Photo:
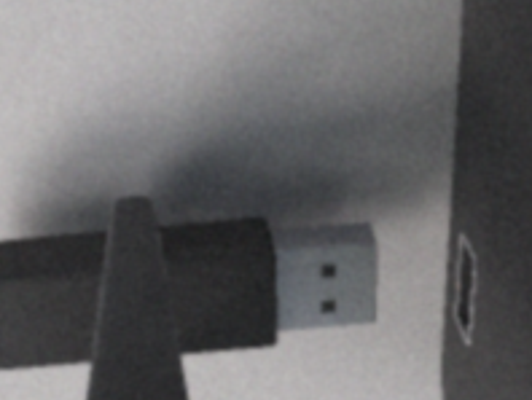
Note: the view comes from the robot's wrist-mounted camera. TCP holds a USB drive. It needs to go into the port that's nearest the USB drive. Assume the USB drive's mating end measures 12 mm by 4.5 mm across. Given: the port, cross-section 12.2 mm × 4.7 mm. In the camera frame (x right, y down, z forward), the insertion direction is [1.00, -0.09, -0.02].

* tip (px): (373,272)
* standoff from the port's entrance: 11.0 mm
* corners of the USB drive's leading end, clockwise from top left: (369,220), (378,243), (376,324), (368,300)
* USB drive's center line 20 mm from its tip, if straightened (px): (205,287)
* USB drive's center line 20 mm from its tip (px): (205,287)
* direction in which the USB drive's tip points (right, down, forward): [1.00, -0.09, -0.02]
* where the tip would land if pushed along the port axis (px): (465,264)
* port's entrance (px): (465,289)
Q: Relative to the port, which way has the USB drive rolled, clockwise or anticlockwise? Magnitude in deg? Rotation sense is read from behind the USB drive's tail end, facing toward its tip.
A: 0°
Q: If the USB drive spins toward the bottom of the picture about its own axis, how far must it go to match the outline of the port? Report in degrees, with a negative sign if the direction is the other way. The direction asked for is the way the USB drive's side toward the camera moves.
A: 0
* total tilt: 0°
